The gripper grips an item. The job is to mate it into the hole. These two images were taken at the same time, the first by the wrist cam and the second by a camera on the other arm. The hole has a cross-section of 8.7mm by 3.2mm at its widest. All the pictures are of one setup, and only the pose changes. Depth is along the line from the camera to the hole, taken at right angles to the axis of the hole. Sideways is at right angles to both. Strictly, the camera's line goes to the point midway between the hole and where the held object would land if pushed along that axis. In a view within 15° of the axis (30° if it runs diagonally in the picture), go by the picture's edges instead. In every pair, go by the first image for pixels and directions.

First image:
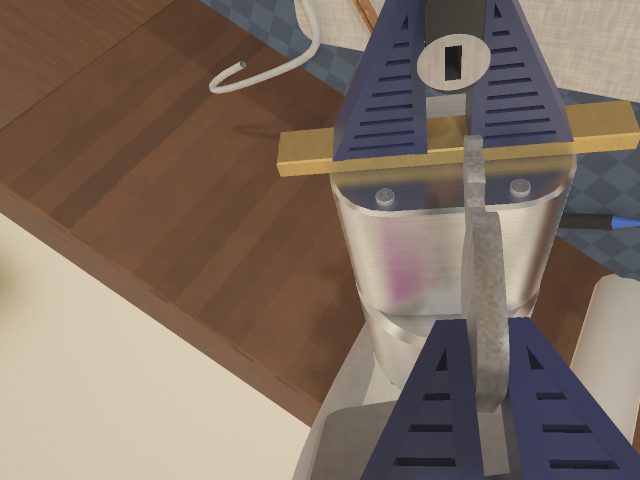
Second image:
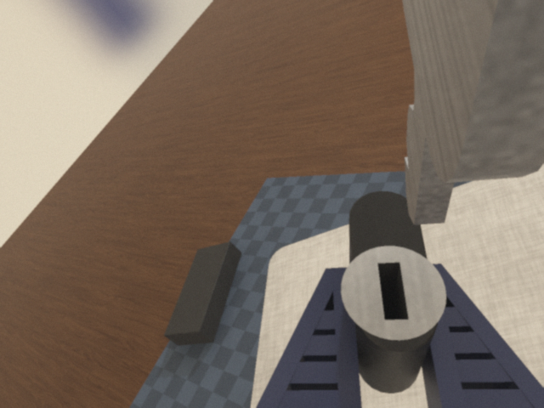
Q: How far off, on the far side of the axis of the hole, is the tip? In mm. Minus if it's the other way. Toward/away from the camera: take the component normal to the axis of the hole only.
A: 0
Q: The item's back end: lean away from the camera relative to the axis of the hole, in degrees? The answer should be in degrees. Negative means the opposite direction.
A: 3.6
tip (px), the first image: (472, 139)
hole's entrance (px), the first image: (453, 63)
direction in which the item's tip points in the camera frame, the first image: [0.08, -0.90, 0.44]

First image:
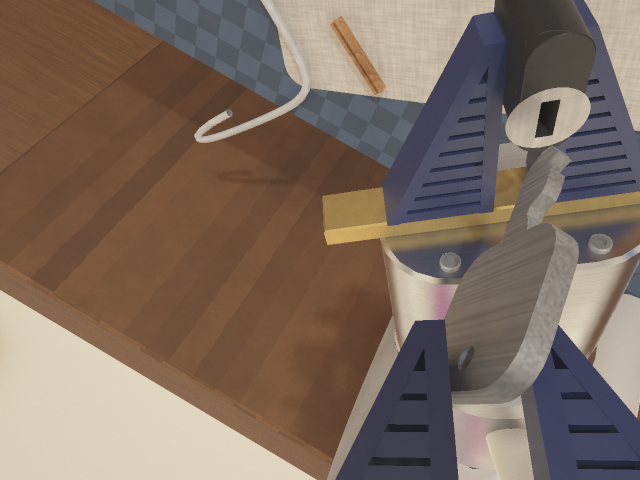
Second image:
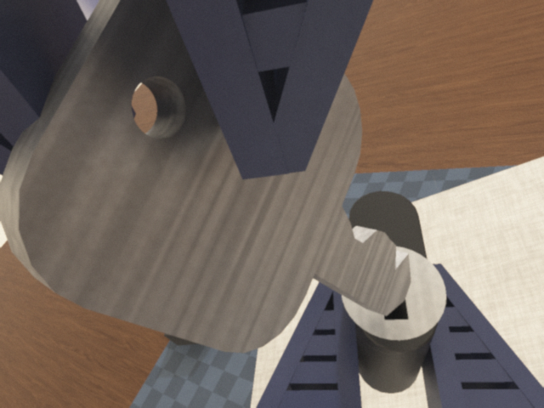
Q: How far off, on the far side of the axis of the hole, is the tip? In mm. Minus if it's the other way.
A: 2
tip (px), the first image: (554, 152)
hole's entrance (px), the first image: (547, 119)
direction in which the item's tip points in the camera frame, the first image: [0.44, -0.82, 0.37]

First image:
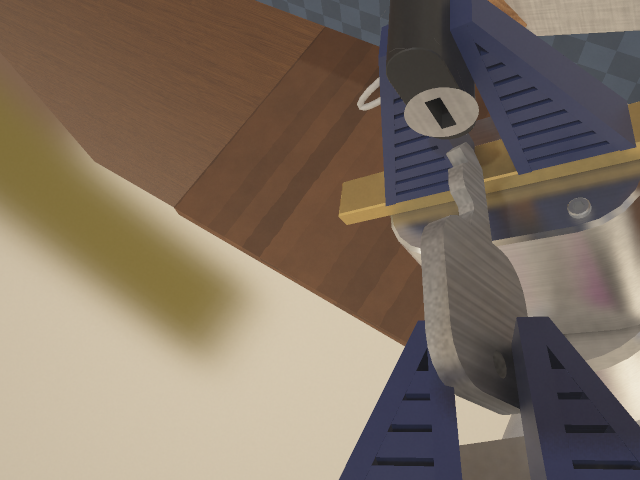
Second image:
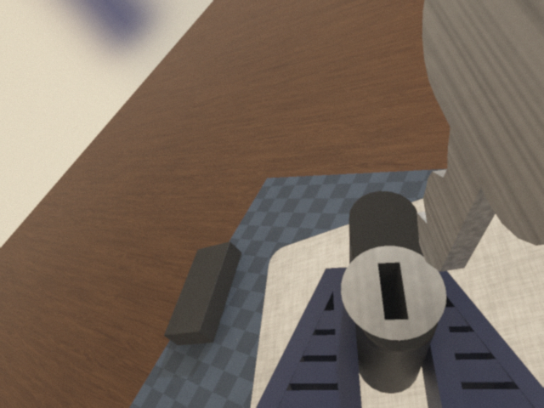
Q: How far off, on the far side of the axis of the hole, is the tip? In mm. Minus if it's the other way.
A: -2
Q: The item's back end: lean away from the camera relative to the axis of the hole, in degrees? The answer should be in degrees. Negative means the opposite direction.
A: -1.5
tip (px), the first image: (462, 148)
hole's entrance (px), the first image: (440, 113)
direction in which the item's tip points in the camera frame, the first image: [0.04, -0.86, 0.51]

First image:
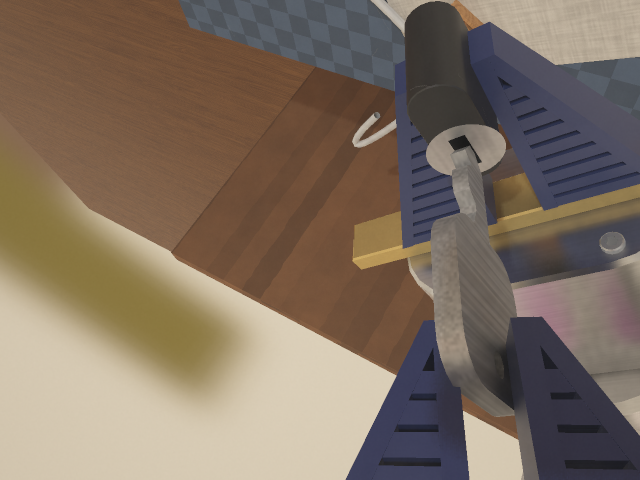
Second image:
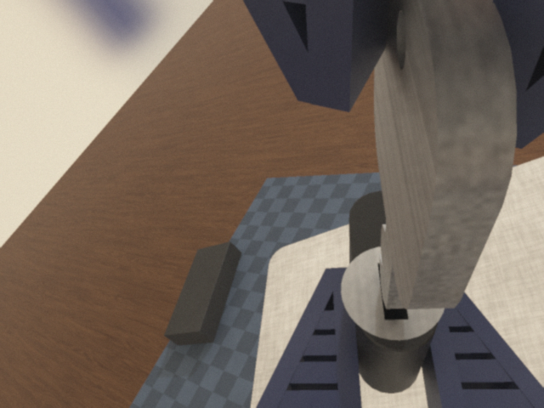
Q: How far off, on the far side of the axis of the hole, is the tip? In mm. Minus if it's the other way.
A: 0
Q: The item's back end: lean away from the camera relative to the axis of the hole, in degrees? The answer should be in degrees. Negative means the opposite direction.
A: 0.1
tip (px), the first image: (464, 152)
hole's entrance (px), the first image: (465, 151)
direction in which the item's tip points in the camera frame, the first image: [0.06, -0.85, 0.53]
